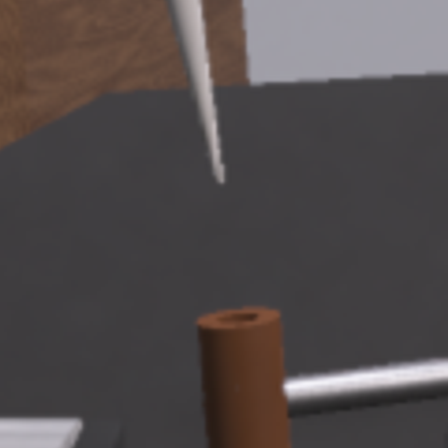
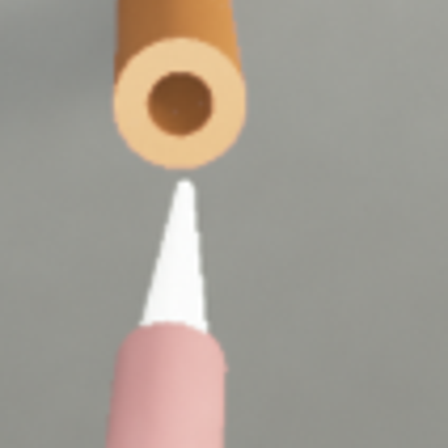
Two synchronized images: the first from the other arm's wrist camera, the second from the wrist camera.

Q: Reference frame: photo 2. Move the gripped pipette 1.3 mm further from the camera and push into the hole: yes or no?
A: No. That move goes the wrong way. Tilt the gripped pipette's back end 4 degrees to the right and 6 degrees nearer to the camera, pivoting on its tip. Shift the gripped pipette 1.3 mm nearer to the camera. Then push it straight in.
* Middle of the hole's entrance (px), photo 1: (238, 318)
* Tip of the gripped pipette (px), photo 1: (219, 180)
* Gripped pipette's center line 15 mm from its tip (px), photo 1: (198, 78)
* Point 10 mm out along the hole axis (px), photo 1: (233, 249)
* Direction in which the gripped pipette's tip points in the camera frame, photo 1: [0.18, 0.98, 0.10]
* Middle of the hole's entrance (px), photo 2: (180, 104)
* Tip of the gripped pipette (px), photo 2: (184, 187)
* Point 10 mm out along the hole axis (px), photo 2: (182, 136)
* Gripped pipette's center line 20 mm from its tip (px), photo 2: (175, 294)
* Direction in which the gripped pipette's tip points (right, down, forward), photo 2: [0.04, -0.55, 0.83]
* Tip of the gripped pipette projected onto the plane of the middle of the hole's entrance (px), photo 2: (179, 117)
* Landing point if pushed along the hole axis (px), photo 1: (230, 319)
